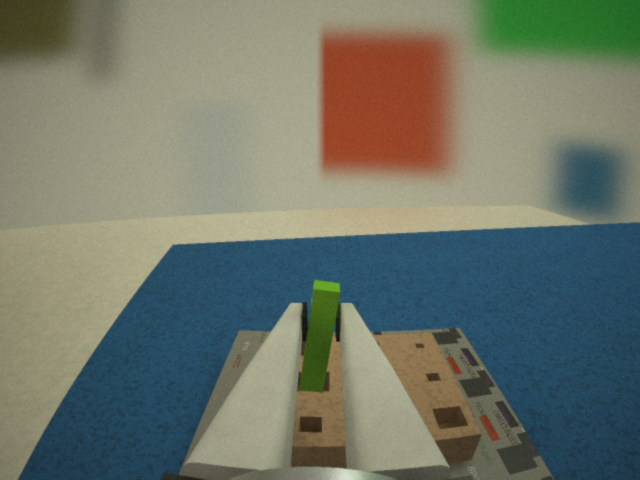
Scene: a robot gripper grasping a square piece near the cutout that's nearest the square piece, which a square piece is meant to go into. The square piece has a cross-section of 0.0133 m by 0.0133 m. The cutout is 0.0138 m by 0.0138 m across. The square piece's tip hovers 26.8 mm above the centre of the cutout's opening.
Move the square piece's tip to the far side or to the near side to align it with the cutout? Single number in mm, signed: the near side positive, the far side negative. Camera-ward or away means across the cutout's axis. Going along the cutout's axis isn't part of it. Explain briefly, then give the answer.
Bottom at [311, 384], cutout at [310, 424]
Gap along the axis ≈ 26.8 mm
Pushed straight in, it lands at [312, 416]
Its miss has a component of 7.5 px to the far side
Scale that way ≈ 1.1 px/mm
Offset = 7.5 / 1.1 = 6.8 mm
Answer: 6.8

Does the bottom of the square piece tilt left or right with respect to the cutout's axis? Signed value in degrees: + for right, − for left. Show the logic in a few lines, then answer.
Bottom at [311, 384]
50 mm back along its center line: [323, 308]
If it were straight, that would be at [309, 309]
The difference has a component of 14.0 px right
At about 1.92 px/mm, that's 14.0 / 1.92 = 7.3 mm
Its top leans asin(7.3 / 50) = 8° that way, so its bottom points left
Answer: -8

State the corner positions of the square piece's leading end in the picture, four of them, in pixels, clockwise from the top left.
[300, 376], [322, 379], [322, 392], [299, 390]

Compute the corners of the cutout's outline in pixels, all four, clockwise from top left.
[299, 416], [322, 416], [321, 432], [298, 432]

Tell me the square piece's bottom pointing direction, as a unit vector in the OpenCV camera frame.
[-0.14, 0.96, 0.22]
